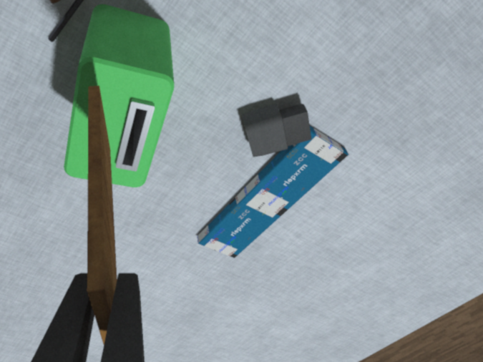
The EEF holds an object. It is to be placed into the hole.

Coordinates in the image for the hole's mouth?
(134, 138)

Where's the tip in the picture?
(100, 119)

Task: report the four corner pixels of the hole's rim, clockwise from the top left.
(136, 108), (147, 110), (132, 166), (122, 164)

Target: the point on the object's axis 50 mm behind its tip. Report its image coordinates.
(102, 207)

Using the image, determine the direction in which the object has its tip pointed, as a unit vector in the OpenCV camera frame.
[-0.17, -0.68, 0.71]

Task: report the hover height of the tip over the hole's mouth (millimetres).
11.6 mm

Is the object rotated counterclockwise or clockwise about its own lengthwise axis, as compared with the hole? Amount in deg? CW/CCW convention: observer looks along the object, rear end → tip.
Counterclockwise, 17 degrees

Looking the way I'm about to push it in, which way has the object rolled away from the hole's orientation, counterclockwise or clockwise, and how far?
Counterclockwise, 17°.

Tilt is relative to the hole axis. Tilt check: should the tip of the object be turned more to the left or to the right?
right

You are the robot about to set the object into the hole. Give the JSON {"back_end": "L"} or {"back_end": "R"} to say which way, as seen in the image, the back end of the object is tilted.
{"back_end": "R"}

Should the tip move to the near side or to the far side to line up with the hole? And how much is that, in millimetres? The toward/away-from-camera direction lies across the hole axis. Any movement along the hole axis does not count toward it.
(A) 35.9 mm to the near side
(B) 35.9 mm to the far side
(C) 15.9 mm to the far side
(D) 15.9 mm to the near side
C

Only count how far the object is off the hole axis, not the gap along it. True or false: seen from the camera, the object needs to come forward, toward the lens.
False
